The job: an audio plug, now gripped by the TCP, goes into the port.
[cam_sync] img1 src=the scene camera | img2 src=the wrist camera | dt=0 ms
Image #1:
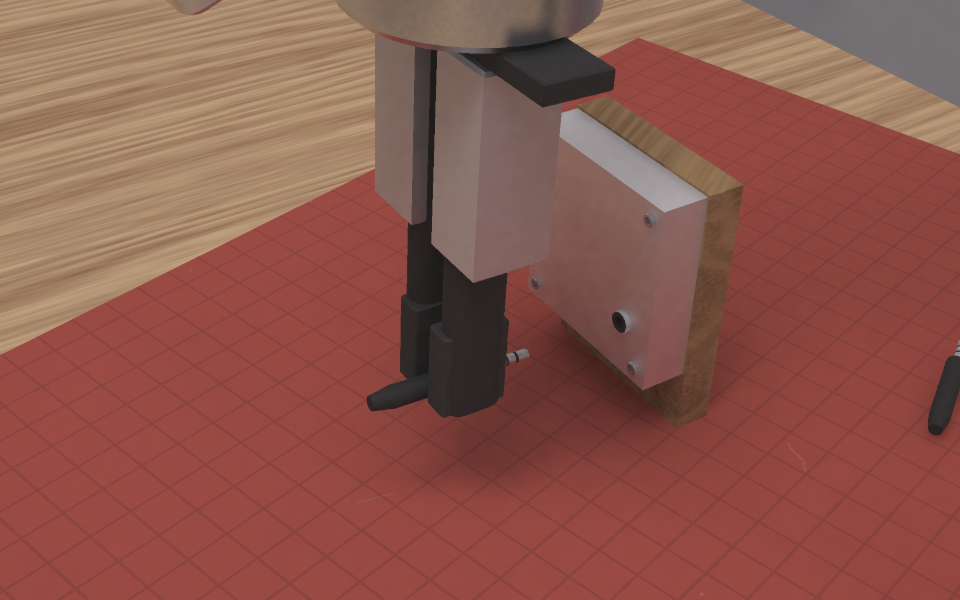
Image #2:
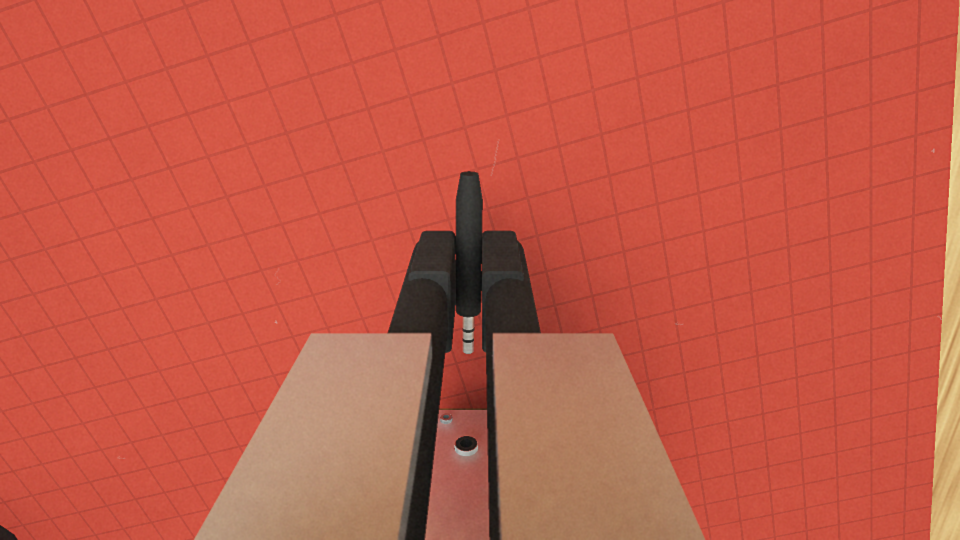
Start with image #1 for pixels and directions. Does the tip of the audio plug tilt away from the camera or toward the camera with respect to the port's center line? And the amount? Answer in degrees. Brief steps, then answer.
Tip at (527, 353)
50 mm back along its center line: (383, 399)
If it were straight, that would be at (384, 407)
The difference has a component of 1.5 px toward the camera
At about 1.21 px/mm, that's 1.5 / 1.21 = 1.2 mm
Its rear end leans asin(1.2 / 50) = 1° that way, so its tip points away from the camera
So: away, 1 degree
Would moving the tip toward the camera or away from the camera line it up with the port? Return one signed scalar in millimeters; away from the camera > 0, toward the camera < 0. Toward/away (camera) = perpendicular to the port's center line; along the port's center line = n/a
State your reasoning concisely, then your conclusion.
Image #1: tip at (527, 353), port at (619, 322)
Image #2: tip at (468, 351), port at (466, 443)
Let g be the gap along the axis, d the offset away from image #1's camera, and s the offset downward in image #1
s ≈ -1.1 mm
In image #1 it looks 29.8 mm out along the axis: 0.85 g + 0.53 d = 29.8
In image #2 it looks 0.9 mm across the axis (right is positive): 0.74 d - 0.67 s = 0.9
Solving: g = 34.9 mm, d = 0.2 mm
So: -0.2
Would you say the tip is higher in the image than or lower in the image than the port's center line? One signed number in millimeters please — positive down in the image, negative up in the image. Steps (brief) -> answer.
Tip at (527, 353), port at (619, 322)
Gap along the axis ≈ 34.9 mm
Pushed straight in, it lands at (617, 319)
Its miss has a component of 3.6 px up in the image
Scale that way ≈ 3.12 px/mm
Offset = 3.6 / 3.12 = 1.2 mm
So: -1.2
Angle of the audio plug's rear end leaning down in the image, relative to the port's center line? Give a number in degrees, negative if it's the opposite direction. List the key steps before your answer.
Tip at (527, 353)
50 mm back along its center line: (383, 399)
If it were straight, that would be at (384, 407)
The difference has a component of 8.2 px up in the image
At about 3.44 px/mm, that's 8.2 / 3.44 = 2.4 mm
Its rear end leans asin(2.4 / 50) = 3° that way, so its tip points down in the image
So: -3
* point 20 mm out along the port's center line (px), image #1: (568, 341)
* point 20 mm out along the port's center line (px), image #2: (465, 391)
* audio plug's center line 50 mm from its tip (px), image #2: (469, 190)
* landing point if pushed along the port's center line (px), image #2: (469, 444)
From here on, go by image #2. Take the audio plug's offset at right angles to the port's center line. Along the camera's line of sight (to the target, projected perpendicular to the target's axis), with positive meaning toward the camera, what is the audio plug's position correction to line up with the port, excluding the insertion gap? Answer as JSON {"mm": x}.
{"mm": -0.7}
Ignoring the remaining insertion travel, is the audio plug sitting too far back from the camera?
No.
